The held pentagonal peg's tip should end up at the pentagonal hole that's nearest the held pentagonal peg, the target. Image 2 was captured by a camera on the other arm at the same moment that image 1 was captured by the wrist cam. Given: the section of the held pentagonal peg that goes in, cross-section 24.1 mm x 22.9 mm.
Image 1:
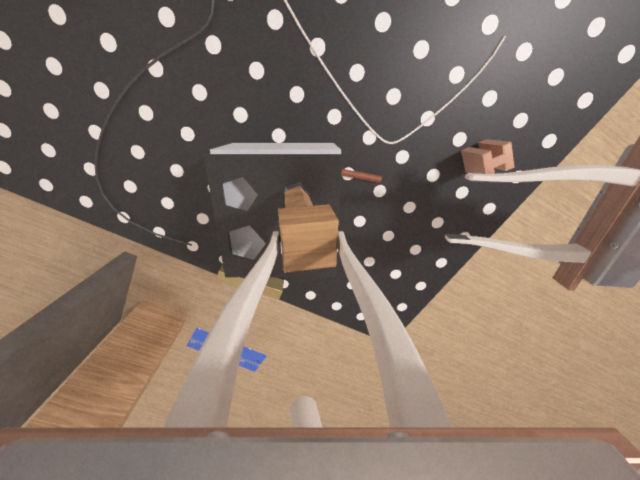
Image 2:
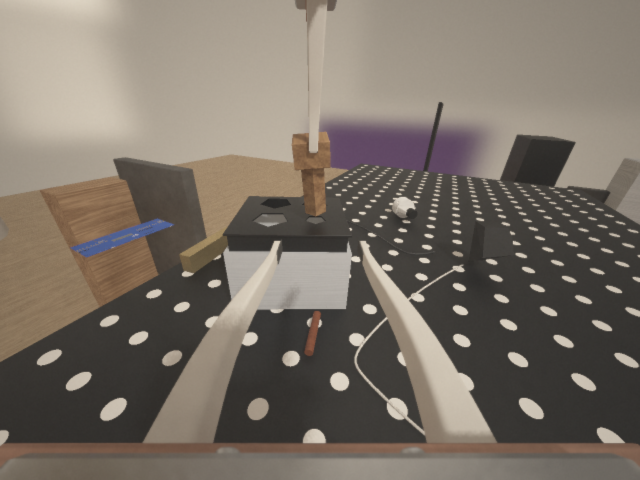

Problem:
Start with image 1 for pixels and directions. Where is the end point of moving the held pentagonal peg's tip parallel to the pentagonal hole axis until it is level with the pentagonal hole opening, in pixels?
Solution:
(296, 194)
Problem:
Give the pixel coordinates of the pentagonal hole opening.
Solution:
(296, 194)
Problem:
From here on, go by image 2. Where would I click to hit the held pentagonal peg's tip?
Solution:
(315, 211)
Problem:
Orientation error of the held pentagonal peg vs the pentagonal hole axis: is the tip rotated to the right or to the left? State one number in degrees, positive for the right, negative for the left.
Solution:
5
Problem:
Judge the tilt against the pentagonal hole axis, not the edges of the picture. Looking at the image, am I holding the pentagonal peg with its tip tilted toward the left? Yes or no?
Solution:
No
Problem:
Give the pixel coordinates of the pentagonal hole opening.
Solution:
(315, 219)
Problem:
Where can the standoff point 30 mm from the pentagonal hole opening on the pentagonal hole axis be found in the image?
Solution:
(316, 195)
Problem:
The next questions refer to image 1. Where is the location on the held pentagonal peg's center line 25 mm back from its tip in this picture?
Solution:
(299, 209)
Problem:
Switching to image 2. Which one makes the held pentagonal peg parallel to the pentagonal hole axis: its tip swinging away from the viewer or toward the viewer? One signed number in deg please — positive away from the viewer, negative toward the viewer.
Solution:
-9
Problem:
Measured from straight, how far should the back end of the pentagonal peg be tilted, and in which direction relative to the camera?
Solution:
9°, away from the camera
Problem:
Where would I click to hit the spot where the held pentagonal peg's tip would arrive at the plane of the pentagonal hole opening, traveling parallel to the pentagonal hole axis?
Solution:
(315, 219)
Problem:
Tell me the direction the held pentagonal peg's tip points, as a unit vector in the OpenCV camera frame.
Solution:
[0.05, 0.80, 0.60]
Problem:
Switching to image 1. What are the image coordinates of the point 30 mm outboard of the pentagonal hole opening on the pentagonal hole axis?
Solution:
(294, 204)
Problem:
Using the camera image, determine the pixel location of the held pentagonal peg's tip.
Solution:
(295, 198)
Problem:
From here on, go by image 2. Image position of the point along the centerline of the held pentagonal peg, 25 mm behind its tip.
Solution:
(314, 192)
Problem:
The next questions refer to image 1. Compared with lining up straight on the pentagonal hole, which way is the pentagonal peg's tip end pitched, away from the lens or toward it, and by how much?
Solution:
Toward the lens, 4°
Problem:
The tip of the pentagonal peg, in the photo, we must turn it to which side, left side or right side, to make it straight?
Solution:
right
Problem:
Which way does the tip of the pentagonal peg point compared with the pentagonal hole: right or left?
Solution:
Left
